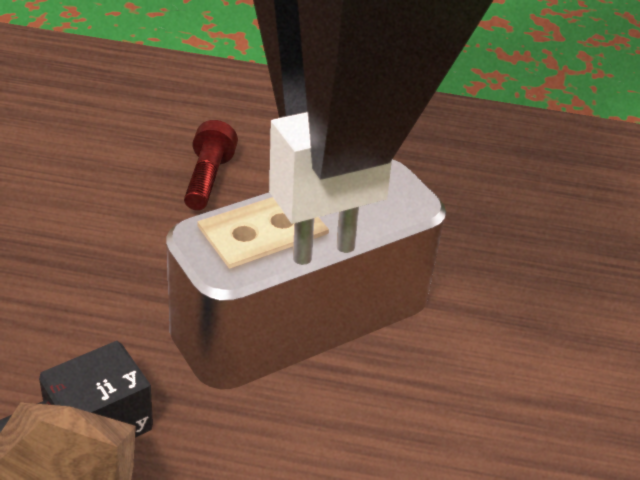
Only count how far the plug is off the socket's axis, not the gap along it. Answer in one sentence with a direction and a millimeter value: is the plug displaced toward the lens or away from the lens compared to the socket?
It is displaced 24 mm toward the lens.
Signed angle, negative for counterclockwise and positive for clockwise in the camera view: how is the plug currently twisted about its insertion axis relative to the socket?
6.0°
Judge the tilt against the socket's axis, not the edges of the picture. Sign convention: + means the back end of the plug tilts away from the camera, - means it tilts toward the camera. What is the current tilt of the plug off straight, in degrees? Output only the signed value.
+2.5
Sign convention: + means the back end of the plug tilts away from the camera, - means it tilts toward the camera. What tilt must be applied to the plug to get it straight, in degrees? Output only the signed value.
-2.5
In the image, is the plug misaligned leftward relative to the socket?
No
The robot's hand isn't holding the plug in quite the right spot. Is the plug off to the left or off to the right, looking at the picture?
It's off to the right.
